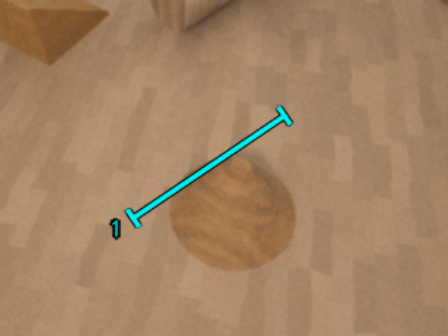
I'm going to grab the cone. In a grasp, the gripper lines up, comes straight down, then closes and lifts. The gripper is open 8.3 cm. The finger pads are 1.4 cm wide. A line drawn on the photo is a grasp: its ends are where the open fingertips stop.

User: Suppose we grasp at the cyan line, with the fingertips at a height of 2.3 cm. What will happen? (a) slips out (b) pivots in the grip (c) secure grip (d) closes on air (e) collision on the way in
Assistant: a
